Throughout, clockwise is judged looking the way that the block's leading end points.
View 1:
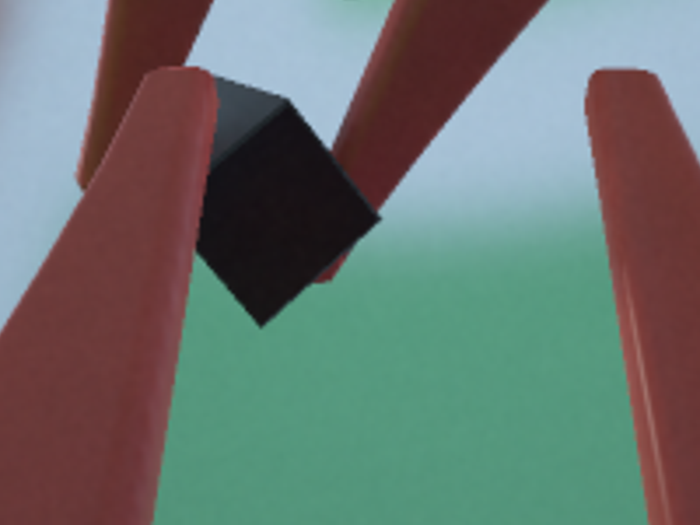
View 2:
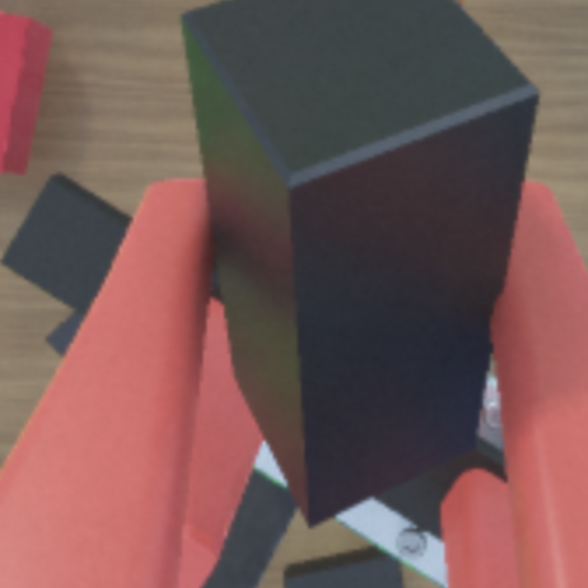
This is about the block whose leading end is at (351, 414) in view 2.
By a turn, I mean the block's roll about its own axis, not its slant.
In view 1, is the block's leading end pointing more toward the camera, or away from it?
Toward
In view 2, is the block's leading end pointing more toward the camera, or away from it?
Away
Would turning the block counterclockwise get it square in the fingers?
No
